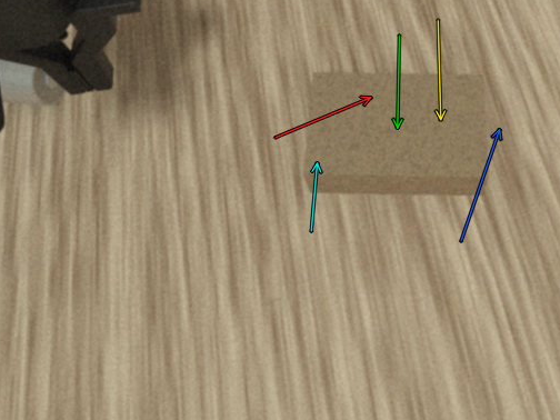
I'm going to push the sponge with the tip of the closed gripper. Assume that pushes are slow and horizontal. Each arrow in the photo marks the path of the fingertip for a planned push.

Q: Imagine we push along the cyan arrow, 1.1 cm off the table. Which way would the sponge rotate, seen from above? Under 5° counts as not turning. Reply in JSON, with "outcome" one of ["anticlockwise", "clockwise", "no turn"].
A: {"outcome": "clockwise"}
